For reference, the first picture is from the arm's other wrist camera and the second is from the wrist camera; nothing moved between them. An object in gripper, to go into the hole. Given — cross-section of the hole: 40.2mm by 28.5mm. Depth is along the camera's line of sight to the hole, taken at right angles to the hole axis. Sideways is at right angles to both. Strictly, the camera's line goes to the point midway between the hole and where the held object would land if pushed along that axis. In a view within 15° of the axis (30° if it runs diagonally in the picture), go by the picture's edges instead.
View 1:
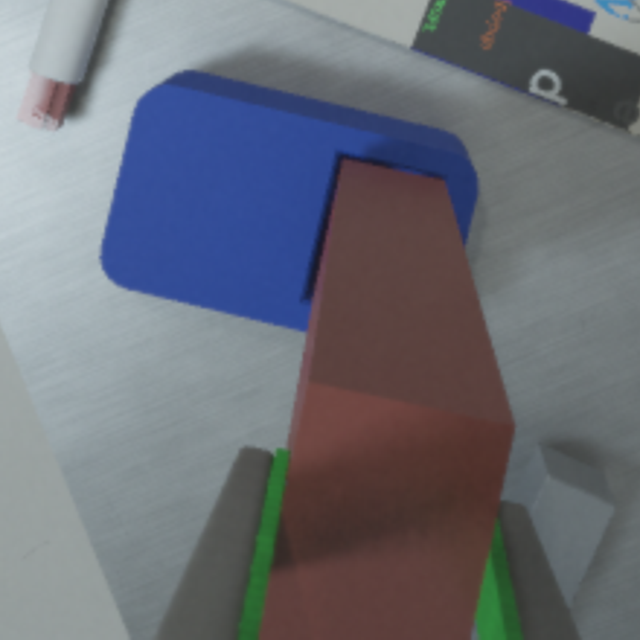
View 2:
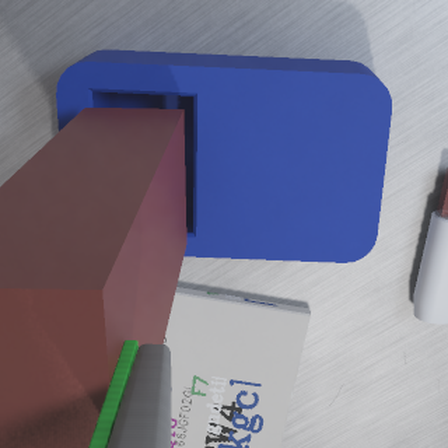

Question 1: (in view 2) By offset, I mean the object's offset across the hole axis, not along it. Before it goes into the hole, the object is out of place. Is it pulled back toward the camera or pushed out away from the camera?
Pushed out
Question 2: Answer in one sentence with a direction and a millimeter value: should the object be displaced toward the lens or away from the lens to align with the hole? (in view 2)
It should be displaced 1.9 mm toward the lens.
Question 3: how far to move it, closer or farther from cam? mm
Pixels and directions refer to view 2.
closer, 1.9 mm
